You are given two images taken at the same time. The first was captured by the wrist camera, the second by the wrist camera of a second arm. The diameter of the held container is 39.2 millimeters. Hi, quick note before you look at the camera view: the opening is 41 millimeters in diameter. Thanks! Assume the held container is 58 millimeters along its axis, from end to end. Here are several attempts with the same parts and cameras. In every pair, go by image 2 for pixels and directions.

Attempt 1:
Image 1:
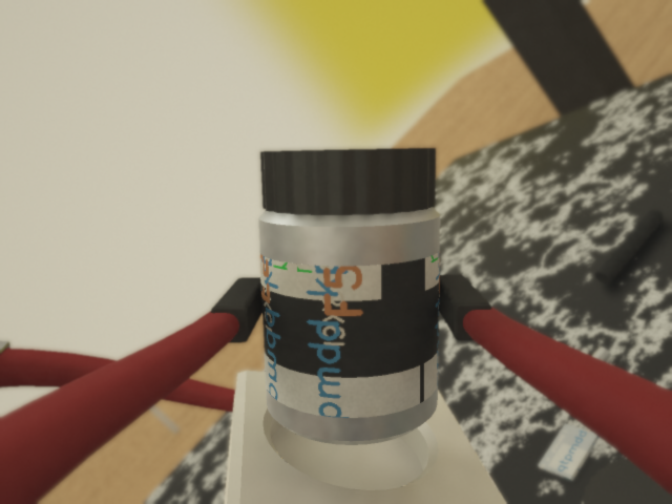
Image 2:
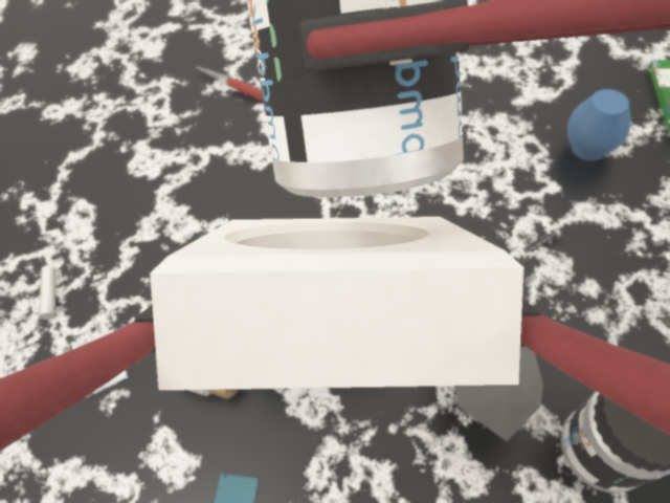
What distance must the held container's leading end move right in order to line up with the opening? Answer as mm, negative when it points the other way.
-9

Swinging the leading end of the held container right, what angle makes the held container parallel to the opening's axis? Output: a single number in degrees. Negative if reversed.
-6

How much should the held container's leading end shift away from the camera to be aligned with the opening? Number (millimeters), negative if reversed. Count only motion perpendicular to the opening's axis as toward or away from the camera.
3

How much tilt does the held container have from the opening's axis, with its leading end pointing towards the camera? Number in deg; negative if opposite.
-9
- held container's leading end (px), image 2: (368, 176)
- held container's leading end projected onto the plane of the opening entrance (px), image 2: (369, 234)

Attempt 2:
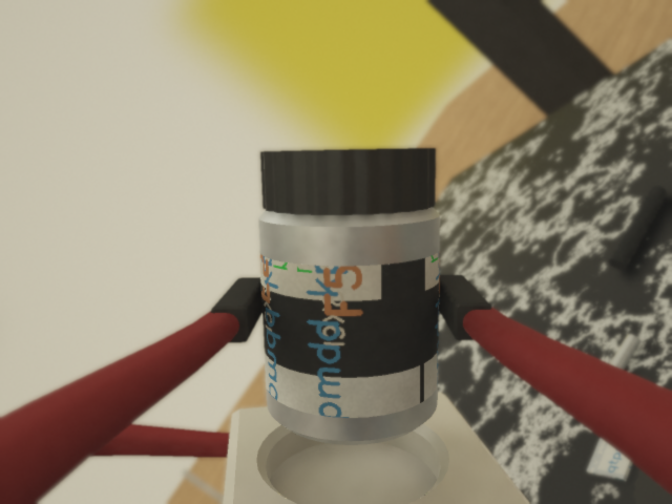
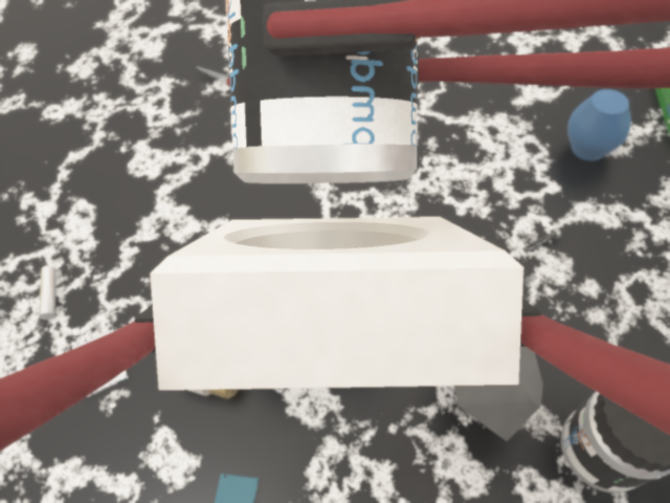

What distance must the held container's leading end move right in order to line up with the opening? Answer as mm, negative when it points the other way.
0

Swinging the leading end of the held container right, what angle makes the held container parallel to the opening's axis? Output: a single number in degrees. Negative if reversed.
0

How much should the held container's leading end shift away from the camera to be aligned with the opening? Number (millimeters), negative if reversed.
0

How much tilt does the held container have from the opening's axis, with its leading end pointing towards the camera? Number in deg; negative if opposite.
0
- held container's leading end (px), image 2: (325, 180)
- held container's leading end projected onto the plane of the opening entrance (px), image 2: (326, 233)

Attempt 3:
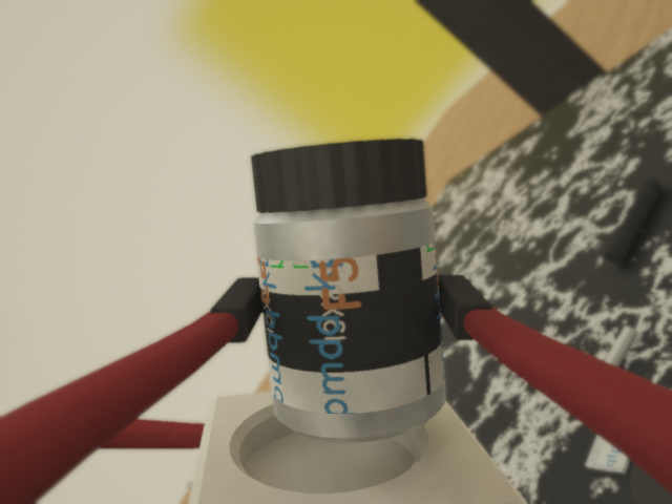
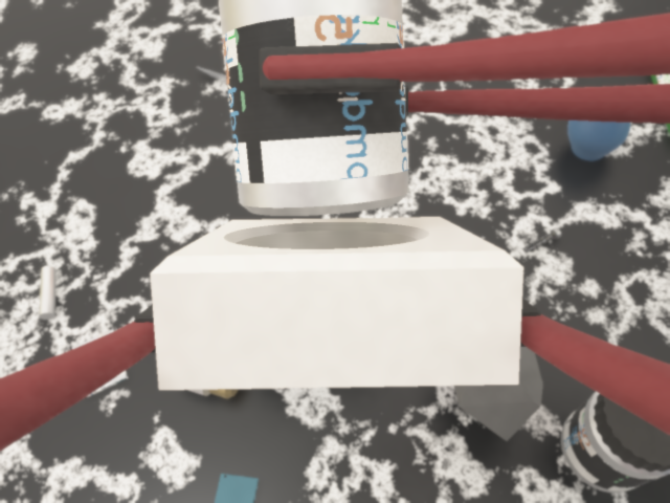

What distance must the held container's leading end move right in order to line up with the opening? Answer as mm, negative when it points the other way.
0

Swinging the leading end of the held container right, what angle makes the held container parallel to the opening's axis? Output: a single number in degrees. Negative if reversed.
-3

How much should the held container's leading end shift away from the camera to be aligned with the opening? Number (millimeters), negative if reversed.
-7

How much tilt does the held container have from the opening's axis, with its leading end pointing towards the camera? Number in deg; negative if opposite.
-3
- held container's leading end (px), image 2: (325, 204)
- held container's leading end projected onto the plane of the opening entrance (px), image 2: (325, 229)

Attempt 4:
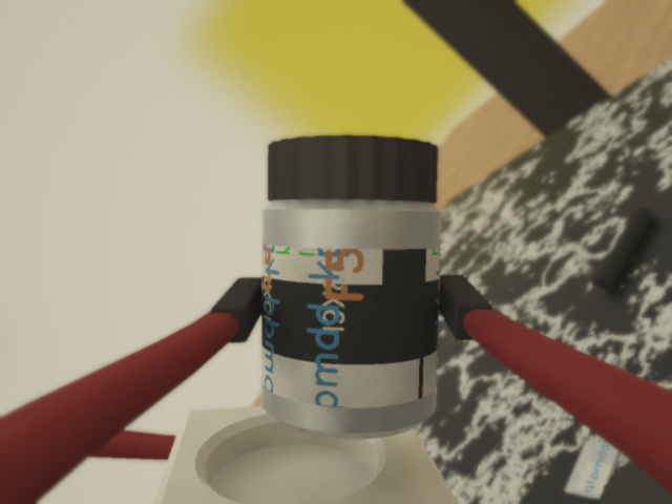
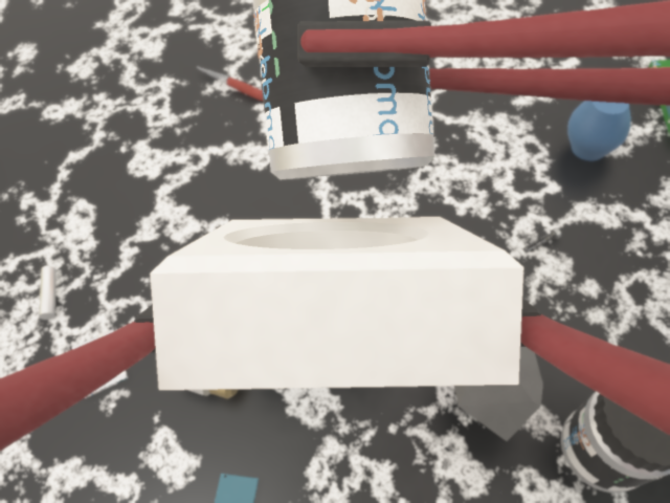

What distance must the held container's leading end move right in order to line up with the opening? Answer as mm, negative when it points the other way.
-6

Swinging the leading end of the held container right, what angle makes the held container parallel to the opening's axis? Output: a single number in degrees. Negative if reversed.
-4

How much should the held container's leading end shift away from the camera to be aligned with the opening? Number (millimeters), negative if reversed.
-13

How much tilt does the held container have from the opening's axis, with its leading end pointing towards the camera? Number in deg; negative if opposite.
2
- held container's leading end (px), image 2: (353, 173)
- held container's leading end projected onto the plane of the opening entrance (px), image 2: (353, 226)

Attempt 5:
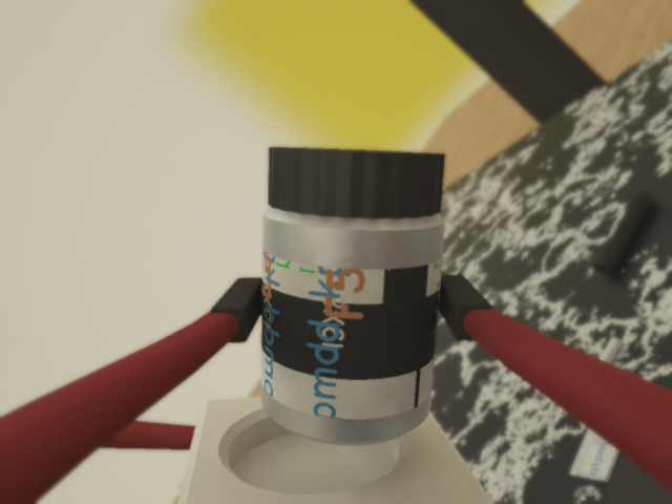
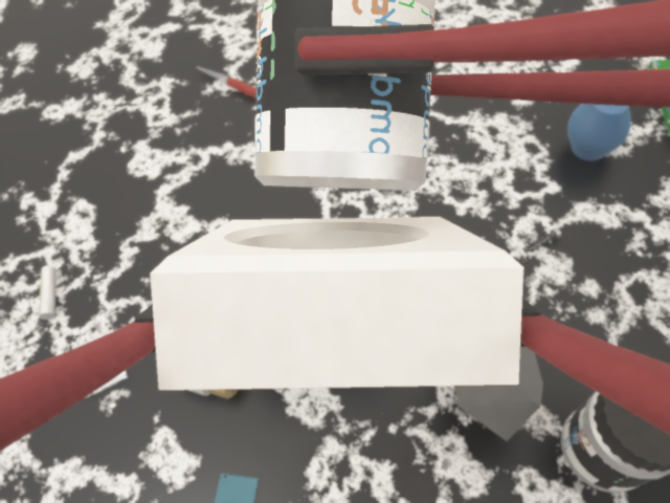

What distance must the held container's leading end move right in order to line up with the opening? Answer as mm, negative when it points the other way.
-3

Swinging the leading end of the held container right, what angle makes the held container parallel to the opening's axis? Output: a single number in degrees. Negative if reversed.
3

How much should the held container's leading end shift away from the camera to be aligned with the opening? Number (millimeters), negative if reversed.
-7

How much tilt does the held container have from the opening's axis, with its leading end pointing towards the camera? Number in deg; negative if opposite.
3
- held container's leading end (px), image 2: (340, 187)
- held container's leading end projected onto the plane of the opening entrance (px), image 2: (340, 228)

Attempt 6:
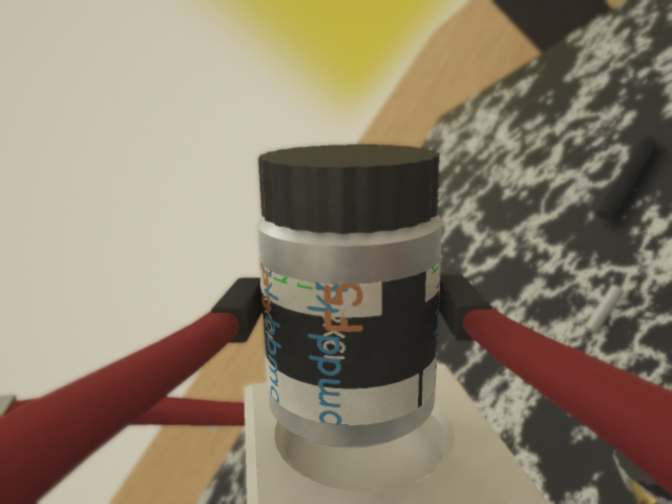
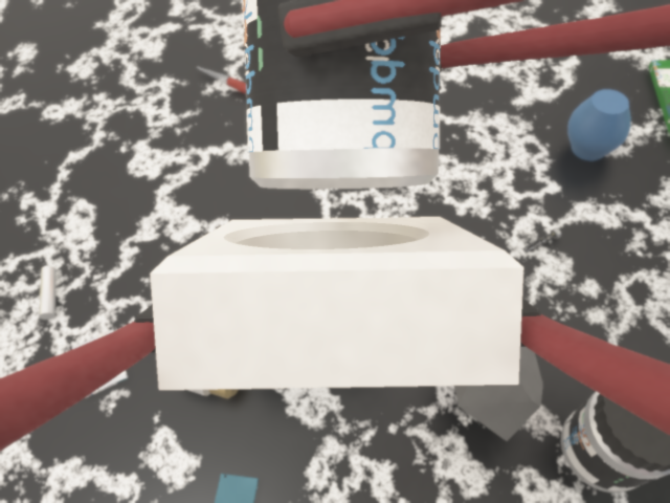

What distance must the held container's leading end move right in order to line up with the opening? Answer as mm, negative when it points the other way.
-4

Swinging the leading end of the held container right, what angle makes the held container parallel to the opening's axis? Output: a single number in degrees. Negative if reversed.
0

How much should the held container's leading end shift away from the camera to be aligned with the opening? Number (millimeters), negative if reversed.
4

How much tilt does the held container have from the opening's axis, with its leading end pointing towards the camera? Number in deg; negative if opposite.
0
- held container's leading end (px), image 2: (343, 184)
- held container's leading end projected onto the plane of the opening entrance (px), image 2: (344, 235)
